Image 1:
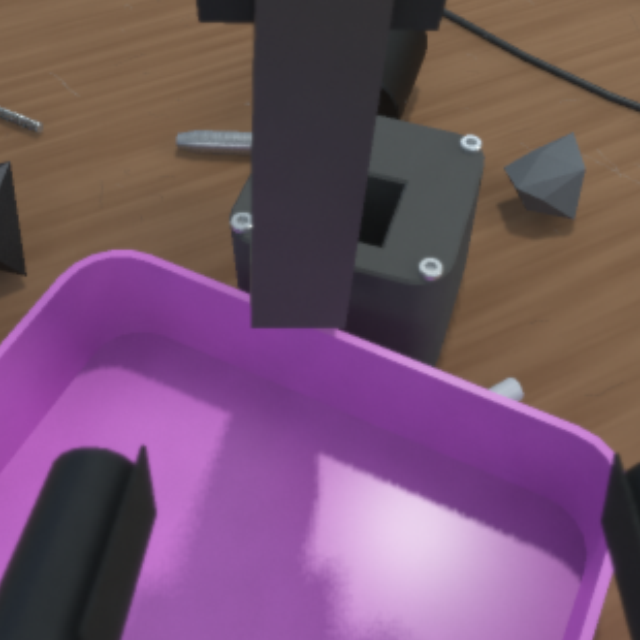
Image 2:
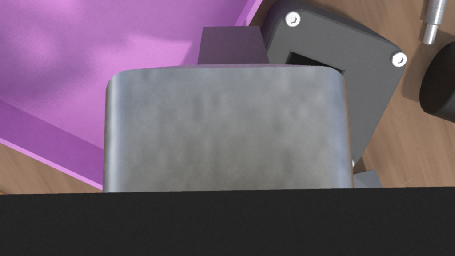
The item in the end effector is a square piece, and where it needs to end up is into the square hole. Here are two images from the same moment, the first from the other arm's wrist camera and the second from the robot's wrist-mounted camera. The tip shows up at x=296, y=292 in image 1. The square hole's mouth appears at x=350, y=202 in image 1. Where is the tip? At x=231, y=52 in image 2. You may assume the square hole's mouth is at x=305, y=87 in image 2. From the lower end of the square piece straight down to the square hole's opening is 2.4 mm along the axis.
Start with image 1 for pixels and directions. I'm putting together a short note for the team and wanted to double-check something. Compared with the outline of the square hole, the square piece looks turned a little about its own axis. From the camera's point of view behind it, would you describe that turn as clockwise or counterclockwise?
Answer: Counterclockwise

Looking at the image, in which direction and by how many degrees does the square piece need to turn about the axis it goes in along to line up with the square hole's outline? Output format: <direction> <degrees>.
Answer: clockwise 21.1
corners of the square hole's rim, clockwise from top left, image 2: x=290, y=51, x=343, y=70, x=319, y=121, x=268, y=103

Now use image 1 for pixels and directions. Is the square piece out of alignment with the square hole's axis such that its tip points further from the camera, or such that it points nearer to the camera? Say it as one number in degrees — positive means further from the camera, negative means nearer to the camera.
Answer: -0.8
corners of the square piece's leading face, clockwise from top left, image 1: x=252, y=259, x=336, y=260, x=341, y=327, x=253, y=327

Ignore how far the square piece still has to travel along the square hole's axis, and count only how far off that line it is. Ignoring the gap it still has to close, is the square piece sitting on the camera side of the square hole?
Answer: Yes

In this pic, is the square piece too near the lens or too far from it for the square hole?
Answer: Too near
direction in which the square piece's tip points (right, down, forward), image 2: [-0.01, -0.42, 0.91]
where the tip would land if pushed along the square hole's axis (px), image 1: x=296, y=298
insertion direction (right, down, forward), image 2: [0.00, -0.35, 0.94]
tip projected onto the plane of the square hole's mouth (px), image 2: x=231, y=51
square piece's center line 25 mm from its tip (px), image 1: x=301, y=227
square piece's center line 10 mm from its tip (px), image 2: x=231, y=59

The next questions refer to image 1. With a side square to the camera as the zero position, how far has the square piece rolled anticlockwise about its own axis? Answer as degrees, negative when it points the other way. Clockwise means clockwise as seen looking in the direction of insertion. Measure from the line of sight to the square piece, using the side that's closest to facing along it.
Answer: 5.4
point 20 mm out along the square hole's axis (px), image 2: x=312, y=100

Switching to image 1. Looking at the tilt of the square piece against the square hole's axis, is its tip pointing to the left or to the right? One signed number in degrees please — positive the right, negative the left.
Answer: -4.2
